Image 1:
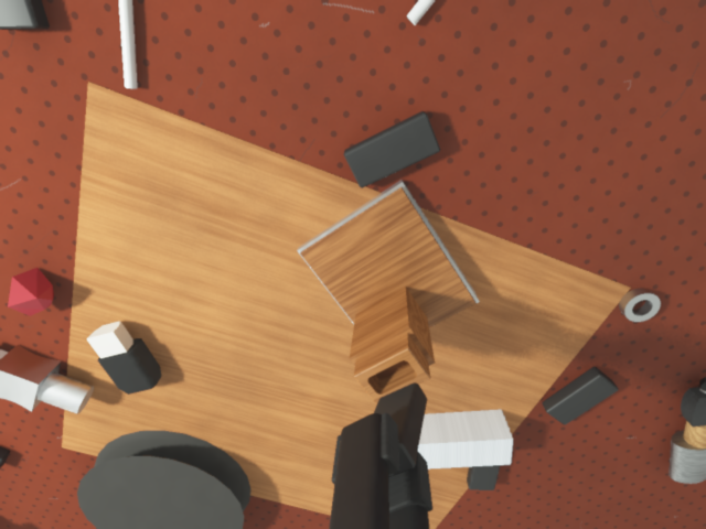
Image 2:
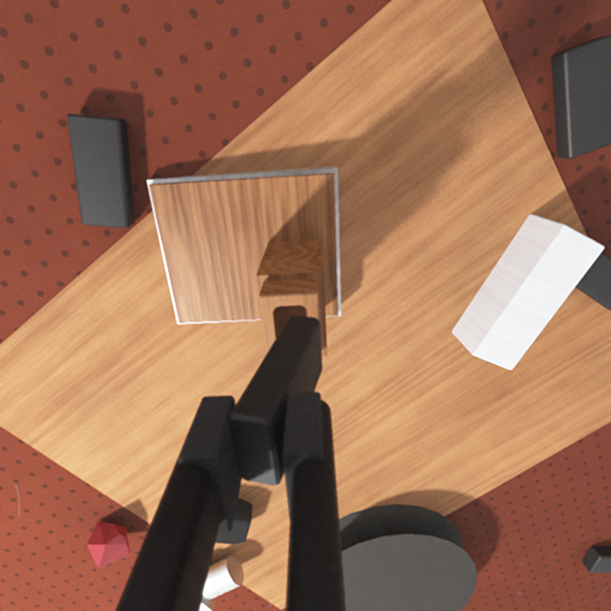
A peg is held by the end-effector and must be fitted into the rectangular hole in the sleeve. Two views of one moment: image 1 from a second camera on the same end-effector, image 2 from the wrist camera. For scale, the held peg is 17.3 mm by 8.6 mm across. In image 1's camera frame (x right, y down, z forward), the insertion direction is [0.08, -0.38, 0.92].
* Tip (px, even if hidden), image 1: [402, 399]
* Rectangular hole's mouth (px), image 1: [392, 377]
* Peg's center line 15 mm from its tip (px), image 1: [396, 421]
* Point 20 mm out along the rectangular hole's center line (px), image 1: [392, 414]
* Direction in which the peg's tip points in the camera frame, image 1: [0.27, -0.20, 0.94]
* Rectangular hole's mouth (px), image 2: [291, 334]
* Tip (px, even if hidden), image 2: [306, 343]
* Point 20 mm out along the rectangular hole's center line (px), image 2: [288, 374]
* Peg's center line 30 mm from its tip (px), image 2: [267, 425]
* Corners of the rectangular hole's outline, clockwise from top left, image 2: [272, 306], [306, 304], [310, 361], [277, 362]
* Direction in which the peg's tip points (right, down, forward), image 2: [0.26, -0.46, 0.85]
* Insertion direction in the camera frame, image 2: [0.01, -0.41, 0.91]
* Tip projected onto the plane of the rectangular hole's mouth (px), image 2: [306, 328]
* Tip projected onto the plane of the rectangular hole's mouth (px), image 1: [402, 383]
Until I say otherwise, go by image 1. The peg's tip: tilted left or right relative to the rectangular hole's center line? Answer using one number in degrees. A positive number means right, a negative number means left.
10
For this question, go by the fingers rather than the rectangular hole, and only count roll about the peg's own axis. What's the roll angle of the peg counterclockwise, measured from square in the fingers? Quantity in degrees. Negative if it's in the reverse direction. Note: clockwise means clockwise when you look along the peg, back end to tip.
0
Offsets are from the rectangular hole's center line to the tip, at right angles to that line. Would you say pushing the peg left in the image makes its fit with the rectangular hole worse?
No
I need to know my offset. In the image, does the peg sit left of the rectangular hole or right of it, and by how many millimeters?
Right of it, 4 mm
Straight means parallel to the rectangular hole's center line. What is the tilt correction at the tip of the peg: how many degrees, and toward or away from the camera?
11° toward the camera
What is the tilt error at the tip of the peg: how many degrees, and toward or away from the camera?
11° away from the camera
